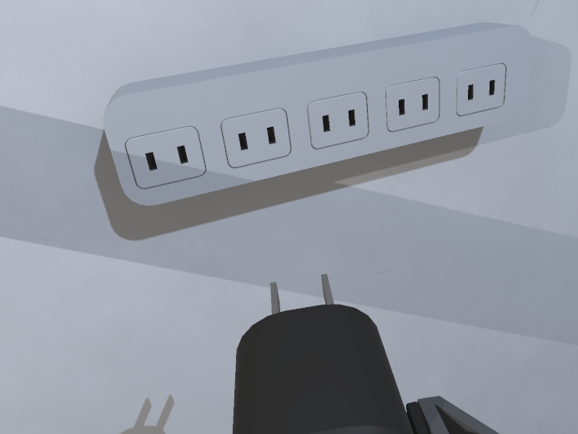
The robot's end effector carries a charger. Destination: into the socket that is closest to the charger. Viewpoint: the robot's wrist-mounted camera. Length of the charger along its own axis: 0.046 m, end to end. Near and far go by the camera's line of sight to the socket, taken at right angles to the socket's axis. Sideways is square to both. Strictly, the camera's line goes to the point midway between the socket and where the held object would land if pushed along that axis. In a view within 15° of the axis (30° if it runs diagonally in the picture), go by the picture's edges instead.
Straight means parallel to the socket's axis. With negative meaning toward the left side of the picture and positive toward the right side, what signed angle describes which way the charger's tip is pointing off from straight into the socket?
+11°
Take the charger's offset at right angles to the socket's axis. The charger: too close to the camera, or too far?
Too far
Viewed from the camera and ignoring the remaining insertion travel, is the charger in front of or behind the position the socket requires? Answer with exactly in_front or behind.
behind
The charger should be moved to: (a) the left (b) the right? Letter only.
b
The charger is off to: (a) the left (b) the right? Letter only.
a
